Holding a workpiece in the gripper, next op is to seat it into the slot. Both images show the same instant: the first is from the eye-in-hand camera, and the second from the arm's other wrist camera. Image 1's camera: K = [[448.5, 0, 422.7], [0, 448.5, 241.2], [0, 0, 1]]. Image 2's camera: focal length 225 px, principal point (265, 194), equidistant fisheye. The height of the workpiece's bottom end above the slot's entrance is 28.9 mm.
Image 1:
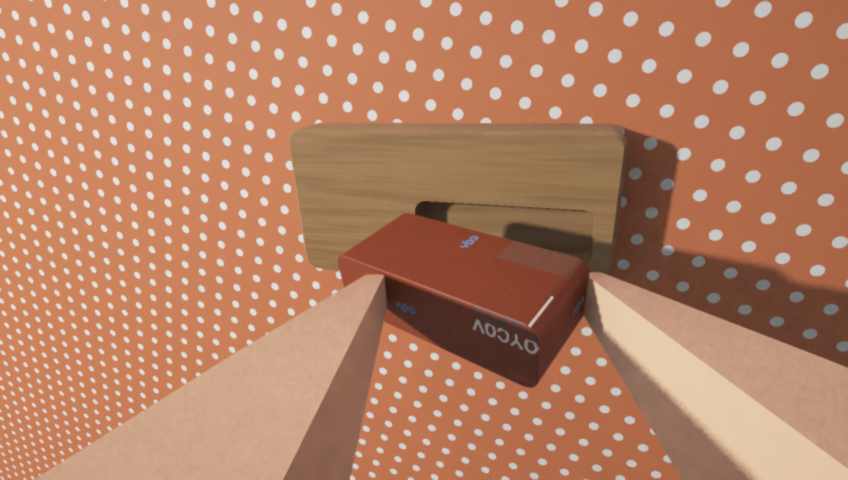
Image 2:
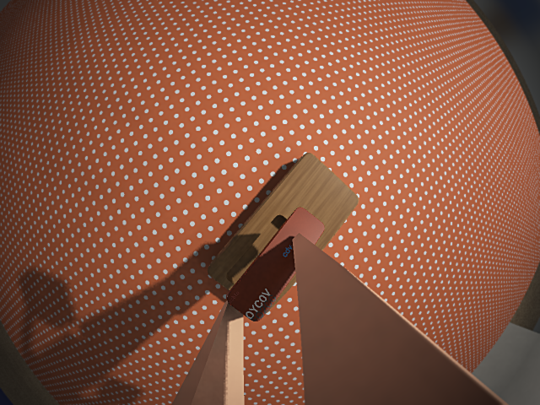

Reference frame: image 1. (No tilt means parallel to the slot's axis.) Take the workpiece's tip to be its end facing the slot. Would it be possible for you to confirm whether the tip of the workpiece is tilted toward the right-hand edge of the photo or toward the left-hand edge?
It is tilted toward the right-hand edge.

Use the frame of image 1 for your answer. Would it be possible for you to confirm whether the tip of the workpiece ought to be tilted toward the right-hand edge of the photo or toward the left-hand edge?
It ought to be tilted toward the left-hand edge.

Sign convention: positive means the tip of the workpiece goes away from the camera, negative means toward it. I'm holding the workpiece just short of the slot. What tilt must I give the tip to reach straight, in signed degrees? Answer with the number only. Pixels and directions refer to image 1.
17

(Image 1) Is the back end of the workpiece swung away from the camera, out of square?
Yes

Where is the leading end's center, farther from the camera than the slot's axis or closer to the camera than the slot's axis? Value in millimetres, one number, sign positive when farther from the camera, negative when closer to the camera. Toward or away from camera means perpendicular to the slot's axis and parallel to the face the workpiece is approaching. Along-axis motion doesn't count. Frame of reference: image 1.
-3

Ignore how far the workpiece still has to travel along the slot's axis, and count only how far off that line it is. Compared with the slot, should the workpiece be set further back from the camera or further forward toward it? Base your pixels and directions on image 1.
Further back

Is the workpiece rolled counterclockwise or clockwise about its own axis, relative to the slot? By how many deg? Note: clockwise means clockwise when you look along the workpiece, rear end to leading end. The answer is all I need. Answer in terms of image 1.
0°

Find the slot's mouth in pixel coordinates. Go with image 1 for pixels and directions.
(499, 232)

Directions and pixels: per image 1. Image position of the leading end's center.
(483, 259)

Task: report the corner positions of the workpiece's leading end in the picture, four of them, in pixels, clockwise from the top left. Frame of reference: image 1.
(399, 210), (591, 260), (585, 320), (407, 259)

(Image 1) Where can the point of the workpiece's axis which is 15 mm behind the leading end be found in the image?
(453, 287)

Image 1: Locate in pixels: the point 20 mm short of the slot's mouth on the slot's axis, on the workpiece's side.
(488, 255)

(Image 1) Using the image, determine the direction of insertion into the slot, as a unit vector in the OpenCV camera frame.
[0.31, -0.38, 0.87]

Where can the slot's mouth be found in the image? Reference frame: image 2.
(261, 254)

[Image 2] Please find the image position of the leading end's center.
(268, 267)

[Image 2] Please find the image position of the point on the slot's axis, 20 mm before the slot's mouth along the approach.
(263, 261)

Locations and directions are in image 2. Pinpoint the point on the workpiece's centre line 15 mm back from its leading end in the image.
(274, 264)

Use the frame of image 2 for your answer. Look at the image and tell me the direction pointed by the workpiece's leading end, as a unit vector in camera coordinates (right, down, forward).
[-0.19, 0.41, 0.89]

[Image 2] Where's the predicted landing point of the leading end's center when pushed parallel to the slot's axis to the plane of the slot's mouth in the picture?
(264, 256)

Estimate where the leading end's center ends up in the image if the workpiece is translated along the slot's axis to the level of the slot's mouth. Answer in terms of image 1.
(499, 224)

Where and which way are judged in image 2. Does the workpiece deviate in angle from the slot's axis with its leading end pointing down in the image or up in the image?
down

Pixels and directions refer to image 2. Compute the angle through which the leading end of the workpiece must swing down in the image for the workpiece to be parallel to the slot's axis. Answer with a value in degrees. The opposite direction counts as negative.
-22
